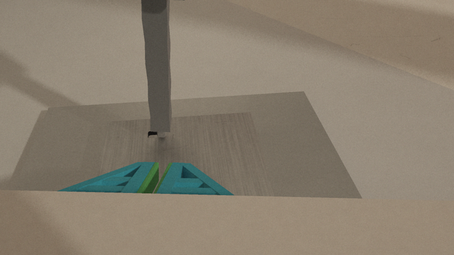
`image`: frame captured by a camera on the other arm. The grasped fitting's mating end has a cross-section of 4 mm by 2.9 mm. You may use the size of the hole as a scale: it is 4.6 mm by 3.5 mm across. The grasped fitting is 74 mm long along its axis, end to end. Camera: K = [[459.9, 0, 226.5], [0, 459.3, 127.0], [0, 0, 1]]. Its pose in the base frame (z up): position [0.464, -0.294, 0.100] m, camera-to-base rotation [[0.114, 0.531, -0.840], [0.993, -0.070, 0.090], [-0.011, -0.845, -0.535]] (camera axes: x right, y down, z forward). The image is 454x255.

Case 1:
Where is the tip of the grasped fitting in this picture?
(161, 133)
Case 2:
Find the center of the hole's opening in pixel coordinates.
(152, 134)
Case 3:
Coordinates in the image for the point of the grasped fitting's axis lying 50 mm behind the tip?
(156, 14)
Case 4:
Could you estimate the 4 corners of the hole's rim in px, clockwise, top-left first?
(148, 131), (158, 130), (157, 137), (147, 138)
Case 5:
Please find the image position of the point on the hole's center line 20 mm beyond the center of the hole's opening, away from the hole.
(146, 82)
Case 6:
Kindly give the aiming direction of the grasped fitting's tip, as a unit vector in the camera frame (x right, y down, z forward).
[-0.08, 0.63, 0.77]
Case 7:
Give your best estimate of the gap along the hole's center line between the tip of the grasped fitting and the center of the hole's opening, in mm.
0.7 mm
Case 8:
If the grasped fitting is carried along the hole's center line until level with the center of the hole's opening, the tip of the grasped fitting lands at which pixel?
(162, 135)
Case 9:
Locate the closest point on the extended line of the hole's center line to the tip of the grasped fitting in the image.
(152, 132)
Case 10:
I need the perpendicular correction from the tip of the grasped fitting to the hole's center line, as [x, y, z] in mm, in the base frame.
[-1.0, -3.1, 0.0]
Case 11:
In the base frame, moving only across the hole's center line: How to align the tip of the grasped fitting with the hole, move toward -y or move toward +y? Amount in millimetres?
-y, 3.1 mm
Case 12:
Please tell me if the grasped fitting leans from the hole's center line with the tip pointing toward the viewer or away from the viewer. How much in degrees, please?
away, 19°
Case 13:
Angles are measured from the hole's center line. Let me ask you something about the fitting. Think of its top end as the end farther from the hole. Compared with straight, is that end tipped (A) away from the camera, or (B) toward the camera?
B
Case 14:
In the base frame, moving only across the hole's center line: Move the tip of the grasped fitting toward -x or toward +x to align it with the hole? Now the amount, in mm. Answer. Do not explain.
-x, 1.0 mm
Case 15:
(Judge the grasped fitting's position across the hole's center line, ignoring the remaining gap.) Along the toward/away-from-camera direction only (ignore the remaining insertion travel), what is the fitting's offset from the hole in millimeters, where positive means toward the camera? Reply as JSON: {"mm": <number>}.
{"mm": 1.2}
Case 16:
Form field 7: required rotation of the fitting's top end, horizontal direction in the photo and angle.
Left, 2°
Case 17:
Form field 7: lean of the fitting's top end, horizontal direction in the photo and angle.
Right, 2°
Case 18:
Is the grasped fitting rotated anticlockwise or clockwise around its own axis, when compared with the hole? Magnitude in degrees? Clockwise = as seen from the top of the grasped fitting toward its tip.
Can't tell exactly from this view: somewhere between 23° clockwise and 15° anticlockwise. I'd look again from closer, or from another side.
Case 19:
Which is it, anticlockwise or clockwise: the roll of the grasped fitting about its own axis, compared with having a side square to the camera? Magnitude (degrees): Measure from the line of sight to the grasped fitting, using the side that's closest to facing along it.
Unclear from this view: somewhere between 11° clockwise and 27° anticlockwise. A closer look or another angle would help.
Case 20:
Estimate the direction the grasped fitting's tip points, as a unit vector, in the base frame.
[-0.32, -0.05, -0.94]
